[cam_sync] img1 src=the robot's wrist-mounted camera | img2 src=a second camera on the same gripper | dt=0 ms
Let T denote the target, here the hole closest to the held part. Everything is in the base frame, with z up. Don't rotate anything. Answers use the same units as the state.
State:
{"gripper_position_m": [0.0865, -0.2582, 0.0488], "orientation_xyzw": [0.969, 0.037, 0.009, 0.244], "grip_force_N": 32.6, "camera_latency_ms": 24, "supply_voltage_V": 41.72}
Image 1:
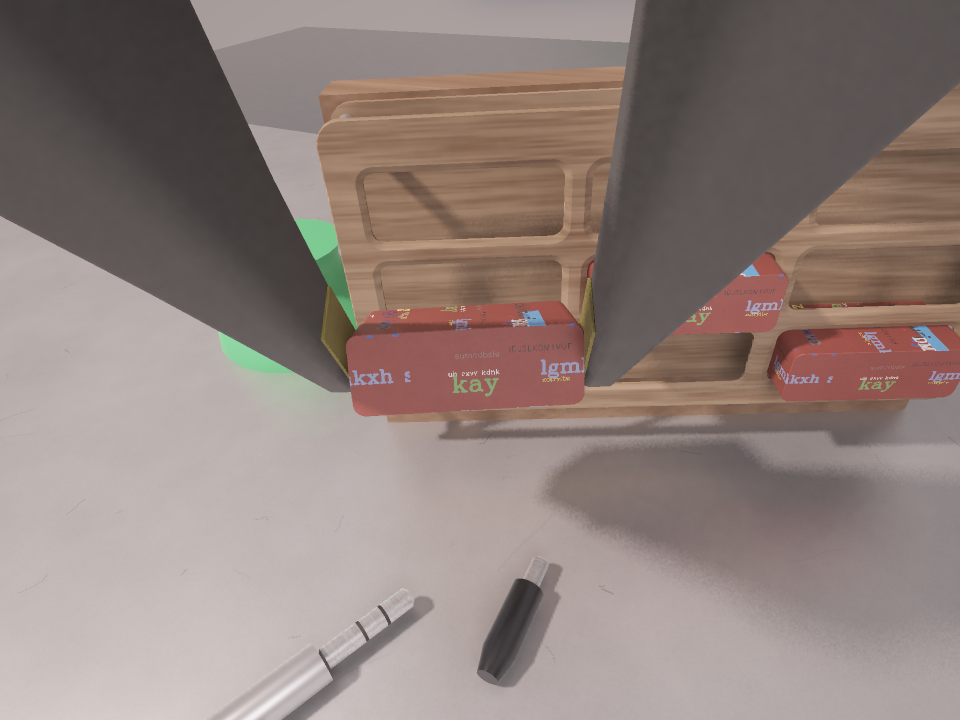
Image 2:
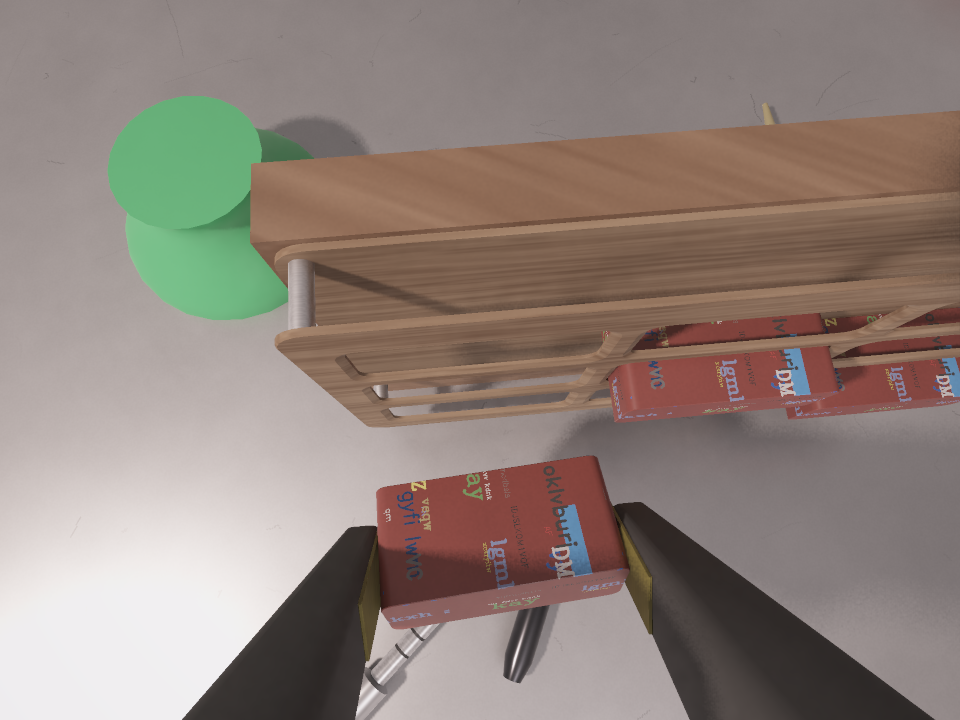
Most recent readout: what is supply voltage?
41.72 V
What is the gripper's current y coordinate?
-0.2582
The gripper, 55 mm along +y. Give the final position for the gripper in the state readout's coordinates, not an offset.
[0.0865, -0.2032, 0.0488]
